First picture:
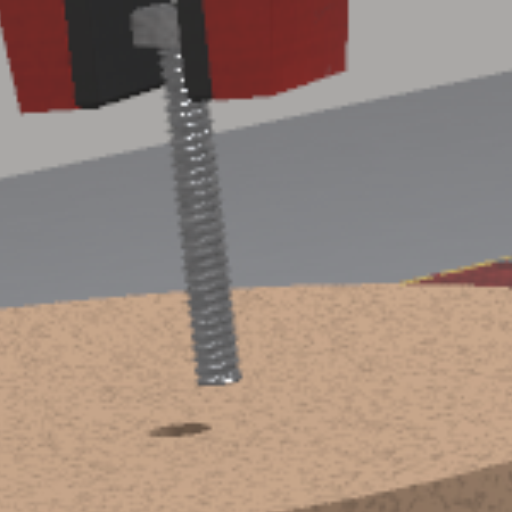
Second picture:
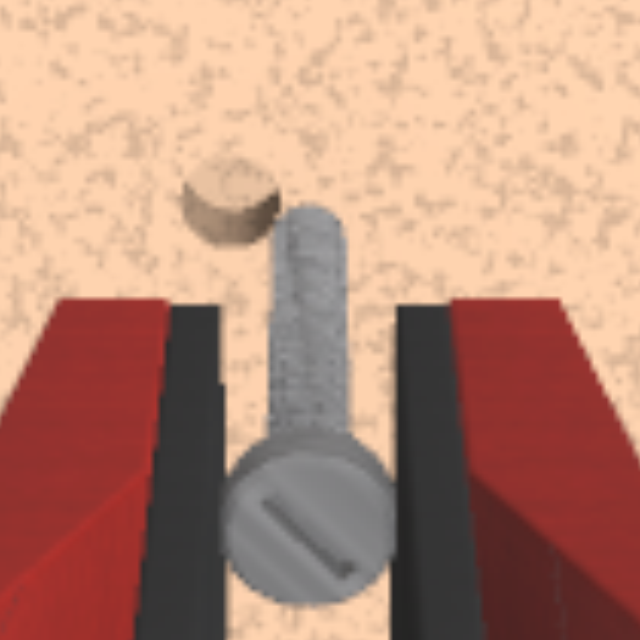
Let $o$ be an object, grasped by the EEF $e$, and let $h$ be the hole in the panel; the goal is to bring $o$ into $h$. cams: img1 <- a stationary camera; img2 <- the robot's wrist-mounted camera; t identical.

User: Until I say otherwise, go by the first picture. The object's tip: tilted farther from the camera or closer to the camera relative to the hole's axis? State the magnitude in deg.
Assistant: 0°
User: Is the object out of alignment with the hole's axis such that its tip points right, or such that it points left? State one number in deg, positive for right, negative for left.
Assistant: 0
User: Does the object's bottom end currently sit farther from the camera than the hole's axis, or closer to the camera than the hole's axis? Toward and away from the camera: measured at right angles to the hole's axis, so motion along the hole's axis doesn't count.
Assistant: Closer
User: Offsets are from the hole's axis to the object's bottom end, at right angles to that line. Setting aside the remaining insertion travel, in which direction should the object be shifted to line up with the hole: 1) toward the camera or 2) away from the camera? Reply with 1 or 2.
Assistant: 2
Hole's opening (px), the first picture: (178,430)
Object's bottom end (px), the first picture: (219,381)
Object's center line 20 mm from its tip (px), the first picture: (192,144)
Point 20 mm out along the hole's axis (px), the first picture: (151,195)
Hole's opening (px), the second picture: (230,202)
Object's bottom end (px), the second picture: (308,236)
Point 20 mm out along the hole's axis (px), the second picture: (219,367)
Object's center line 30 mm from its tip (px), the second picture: (308,518)
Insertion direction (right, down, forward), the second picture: [0.00, -0.49, 0.87]
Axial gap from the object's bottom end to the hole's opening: 4 mm
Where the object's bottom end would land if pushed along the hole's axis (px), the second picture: (308,206)
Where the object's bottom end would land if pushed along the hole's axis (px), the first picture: (224,430)
